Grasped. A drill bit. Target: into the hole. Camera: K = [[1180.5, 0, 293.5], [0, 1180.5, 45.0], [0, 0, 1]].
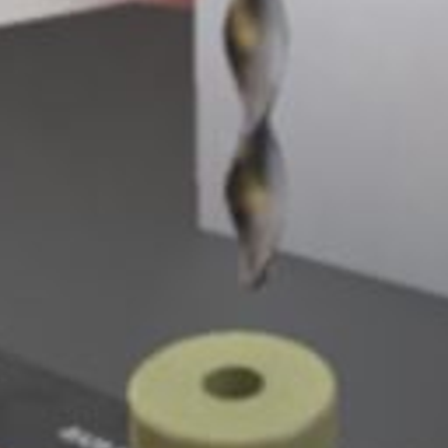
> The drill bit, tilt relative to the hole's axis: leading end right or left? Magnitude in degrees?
0 degrees

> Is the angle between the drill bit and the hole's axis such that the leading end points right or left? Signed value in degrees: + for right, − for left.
0

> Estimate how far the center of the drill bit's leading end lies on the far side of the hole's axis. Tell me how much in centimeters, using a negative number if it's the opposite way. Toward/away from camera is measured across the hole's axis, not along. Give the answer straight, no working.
-0.02

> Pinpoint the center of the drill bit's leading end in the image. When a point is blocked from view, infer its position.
(255, 275)

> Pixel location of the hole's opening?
(233, 382)

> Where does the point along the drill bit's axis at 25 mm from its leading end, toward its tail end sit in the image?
(255, 21)

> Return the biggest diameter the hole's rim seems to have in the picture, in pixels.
65 px

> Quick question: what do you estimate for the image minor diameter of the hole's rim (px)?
35 px

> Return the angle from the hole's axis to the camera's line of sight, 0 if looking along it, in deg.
58 degrees

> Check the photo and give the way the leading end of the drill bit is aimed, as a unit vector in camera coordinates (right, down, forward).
[-0.01, 0.96, 0.27]

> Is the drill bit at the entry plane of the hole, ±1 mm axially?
No

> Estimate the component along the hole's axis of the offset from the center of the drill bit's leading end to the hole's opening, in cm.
1.16 cm

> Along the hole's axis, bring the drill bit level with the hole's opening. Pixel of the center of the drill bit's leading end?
(256, 383)

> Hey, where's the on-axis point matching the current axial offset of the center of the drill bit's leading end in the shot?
(232, 275)

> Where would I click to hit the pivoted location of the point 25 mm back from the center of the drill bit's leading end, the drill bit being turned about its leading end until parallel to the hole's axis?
(255, 21)
